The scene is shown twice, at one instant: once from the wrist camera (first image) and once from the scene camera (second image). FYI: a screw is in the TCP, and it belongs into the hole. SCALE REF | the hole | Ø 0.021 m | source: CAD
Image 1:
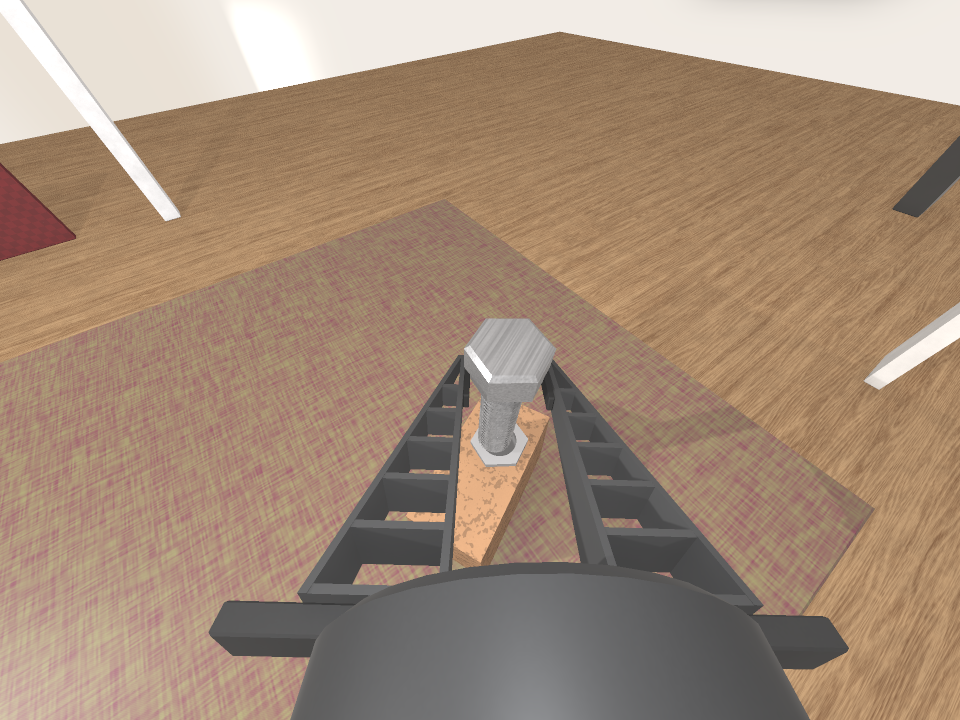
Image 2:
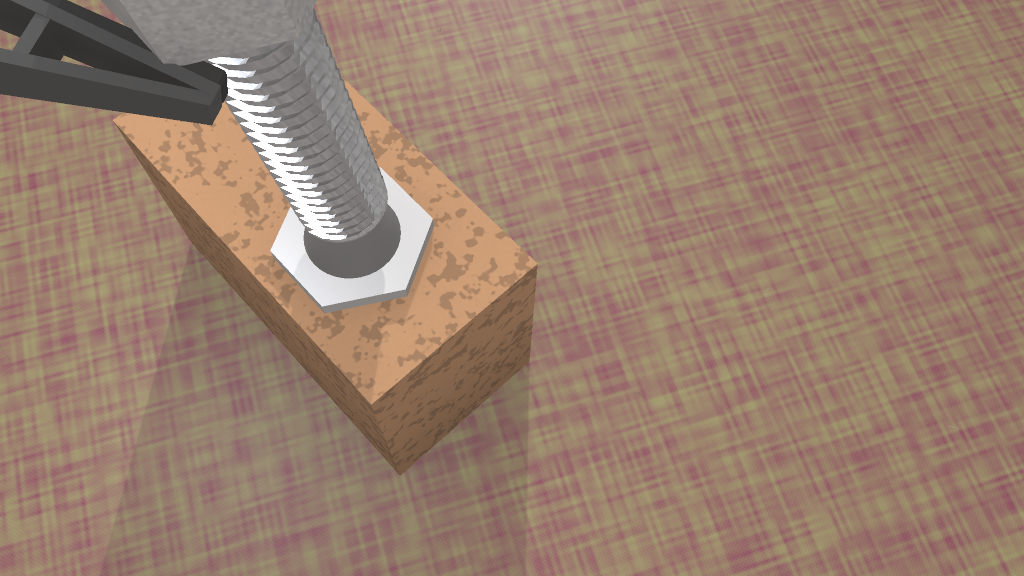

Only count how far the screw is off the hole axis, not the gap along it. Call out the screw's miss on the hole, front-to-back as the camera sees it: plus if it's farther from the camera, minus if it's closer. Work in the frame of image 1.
-2 mm
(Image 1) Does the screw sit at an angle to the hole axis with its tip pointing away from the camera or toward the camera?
Away
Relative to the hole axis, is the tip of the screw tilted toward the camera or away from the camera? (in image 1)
Away
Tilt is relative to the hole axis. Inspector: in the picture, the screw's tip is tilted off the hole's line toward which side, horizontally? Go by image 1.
Left
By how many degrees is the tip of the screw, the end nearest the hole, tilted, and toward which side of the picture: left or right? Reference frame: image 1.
4.1° to the left
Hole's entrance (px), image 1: x=499, y=439
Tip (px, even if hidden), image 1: x=494, y=437
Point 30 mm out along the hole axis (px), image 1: x=499, y=415
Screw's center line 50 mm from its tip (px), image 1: x=501, y=396
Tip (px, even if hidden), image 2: x=343, y=202
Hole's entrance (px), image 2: x=352, y=234
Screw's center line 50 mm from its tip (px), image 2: x=271, y=62
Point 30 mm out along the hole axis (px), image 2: x=329, y=160
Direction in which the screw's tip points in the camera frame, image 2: [0.07, 0.37, 0.93]
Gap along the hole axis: 8 mm
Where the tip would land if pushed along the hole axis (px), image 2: x=348, y=220
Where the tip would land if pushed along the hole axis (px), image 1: x=494, y=443
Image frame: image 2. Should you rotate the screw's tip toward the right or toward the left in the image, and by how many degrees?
Toward the left, 5.3°
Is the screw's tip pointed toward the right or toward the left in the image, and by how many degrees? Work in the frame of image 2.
Toward the right, 5.3°
